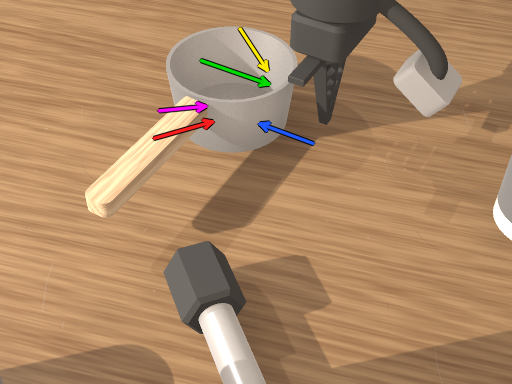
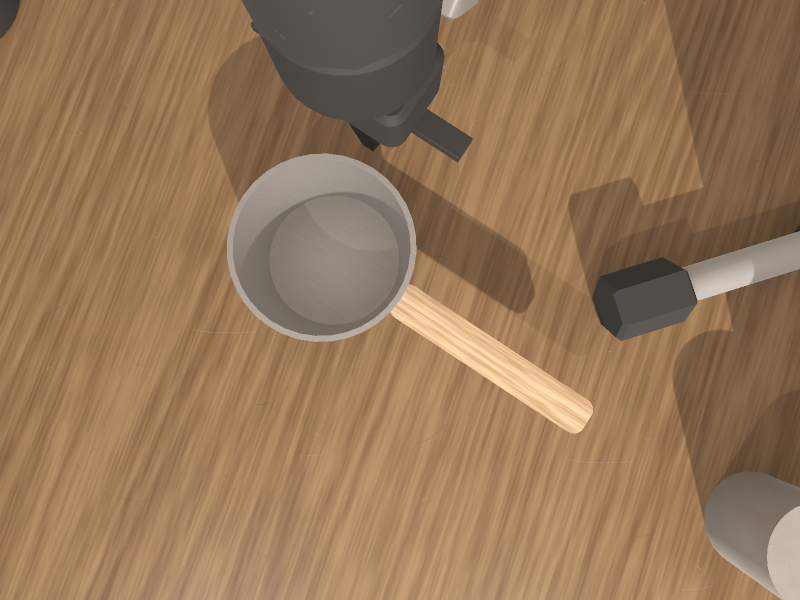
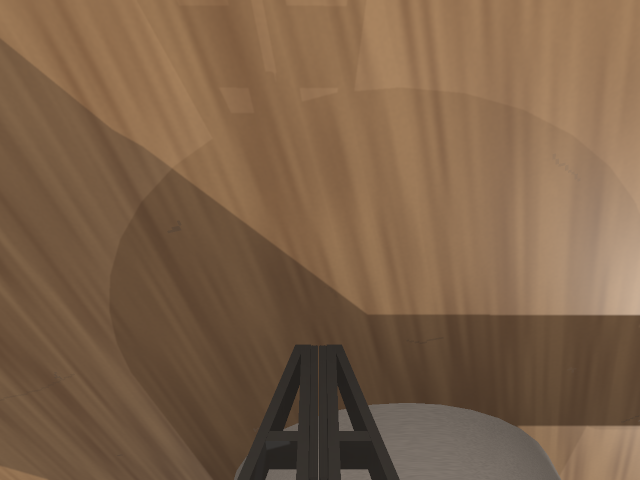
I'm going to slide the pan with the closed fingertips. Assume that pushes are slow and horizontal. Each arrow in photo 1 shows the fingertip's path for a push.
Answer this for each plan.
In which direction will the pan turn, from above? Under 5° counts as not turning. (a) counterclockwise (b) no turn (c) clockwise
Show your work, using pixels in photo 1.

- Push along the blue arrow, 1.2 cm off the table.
Center of mass: [225, 101]
Path: [312, 143] to [260, 124]
Looking along the push, its line passes 0.1 cm right of the center of mass.
That leaves almost no lever to turn it.
Answer: b
